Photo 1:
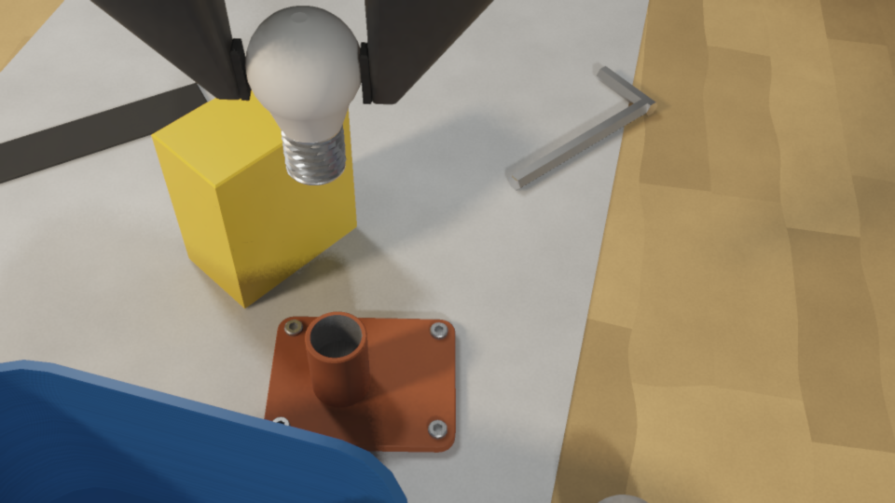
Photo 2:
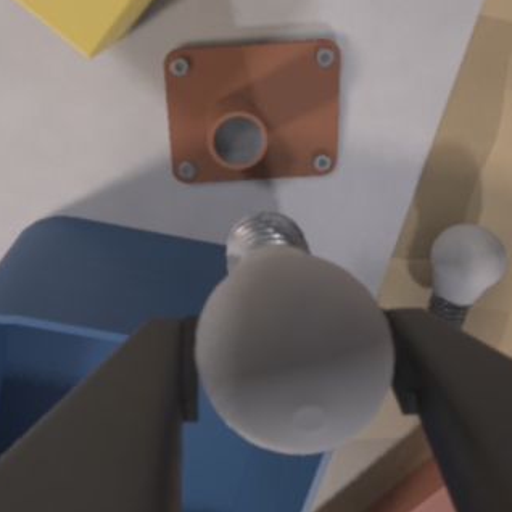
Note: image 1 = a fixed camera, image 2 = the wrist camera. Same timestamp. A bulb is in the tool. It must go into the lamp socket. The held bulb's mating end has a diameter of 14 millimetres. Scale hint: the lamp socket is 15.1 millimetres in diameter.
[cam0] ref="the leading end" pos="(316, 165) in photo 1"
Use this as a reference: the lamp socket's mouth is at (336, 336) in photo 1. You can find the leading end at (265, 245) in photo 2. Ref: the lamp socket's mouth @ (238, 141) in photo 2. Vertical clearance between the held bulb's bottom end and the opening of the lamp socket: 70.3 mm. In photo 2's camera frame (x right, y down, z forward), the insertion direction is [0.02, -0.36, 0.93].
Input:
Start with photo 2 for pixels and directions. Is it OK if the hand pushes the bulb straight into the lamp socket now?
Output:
Yes. It's lined up and straight, so guide it straight in.
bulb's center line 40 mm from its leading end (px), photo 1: (299, 22)
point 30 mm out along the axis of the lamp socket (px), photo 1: (328, 272)
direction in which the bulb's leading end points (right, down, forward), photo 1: [-0.03, 0.63, 0.77]
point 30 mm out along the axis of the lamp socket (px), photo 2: (246, 173)
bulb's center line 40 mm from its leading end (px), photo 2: (307, 411)
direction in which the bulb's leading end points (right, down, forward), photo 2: [0.02, -0.36, 0.93]
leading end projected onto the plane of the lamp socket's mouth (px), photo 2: (238, 140)
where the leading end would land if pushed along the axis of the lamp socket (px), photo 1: (336, 335)
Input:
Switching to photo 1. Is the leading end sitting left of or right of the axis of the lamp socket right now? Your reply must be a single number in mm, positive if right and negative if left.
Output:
0
